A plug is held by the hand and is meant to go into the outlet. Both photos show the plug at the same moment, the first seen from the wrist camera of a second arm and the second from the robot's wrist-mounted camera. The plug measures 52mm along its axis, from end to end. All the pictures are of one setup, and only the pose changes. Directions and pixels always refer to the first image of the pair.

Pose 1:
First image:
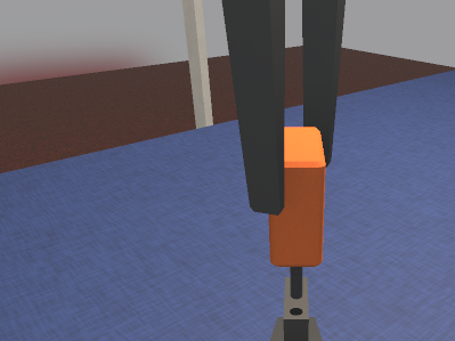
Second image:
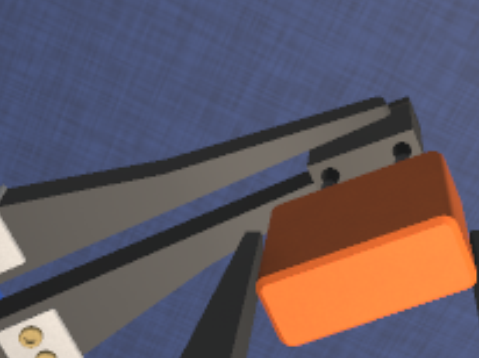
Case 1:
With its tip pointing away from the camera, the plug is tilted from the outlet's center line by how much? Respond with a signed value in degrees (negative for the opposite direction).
0.0
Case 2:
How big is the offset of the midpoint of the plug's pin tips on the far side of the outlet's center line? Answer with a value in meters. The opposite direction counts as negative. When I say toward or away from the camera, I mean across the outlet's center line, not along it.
0.0001

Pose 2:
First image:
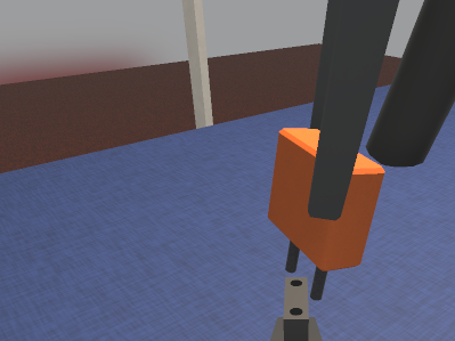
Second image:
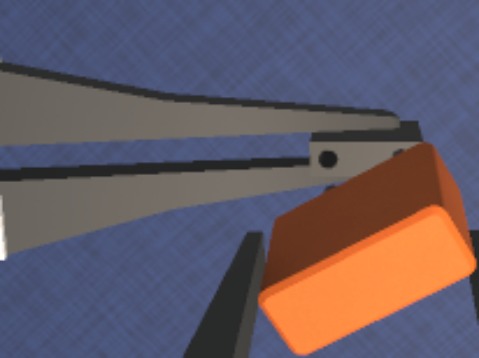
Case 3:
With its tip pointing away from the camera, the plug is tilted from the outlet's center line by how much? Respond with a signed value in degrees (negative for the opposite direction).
-0.1
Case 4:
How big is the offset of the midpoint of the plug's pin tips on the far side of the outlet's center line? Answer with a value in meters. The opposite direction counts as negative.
0.0000
